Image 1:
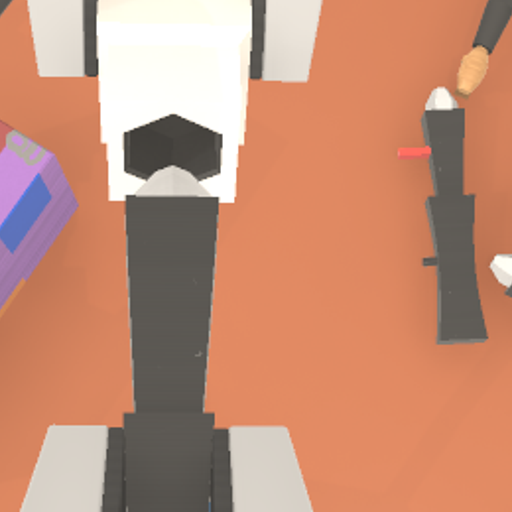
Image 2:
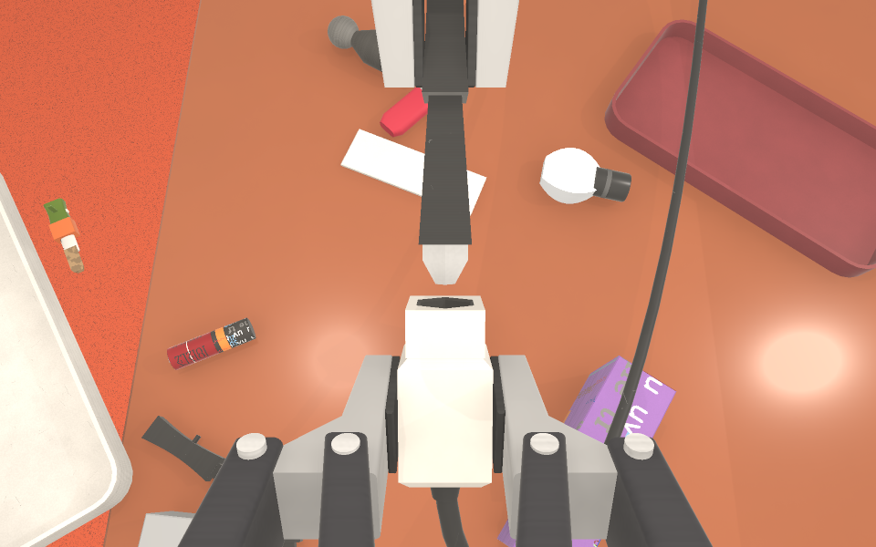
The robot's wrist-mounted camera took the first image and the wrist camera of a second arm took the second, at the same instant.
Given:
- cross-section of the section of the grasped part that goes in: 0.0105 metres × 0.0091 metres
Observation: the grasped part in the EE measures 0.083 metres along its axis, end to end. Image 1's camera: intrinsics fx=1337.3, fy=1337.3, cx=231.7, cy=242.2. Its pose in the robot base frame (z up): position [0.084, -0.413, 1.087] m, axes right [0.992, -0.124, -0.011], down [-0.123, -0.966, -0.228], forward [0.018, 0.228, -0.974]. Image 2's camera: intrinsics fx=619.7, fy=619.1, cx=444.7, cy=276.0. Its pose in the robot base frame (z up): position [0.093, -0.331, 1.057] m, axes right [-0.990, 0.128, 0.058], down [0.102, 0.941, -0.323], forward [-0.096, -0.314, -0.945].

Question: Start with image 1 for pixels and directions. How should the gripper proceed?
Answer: It's lined up and straight, so guide it straight in.
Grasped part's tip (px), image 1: [172, 178]
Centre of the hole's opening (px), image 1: [172, 153]
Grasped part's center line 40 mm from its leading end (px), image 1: [167, 482]
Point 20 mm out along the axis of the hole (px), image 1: [170, 287]
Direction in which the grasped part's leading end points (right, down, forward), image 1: [-0.02, -0.77, 0.64]
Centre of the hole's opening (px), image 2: [445, 302]
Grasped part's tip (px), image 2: [445, 283]
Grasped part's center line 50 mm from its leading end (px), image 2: [445, 27]
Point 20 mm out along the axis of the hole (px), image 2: [445, 204]
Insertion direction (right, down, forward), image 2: [0.00, 0.99, 0.14]
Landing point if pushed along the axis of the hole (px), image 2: [445, 302]
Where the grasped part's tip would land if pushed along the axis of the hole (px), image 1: [172, 153]
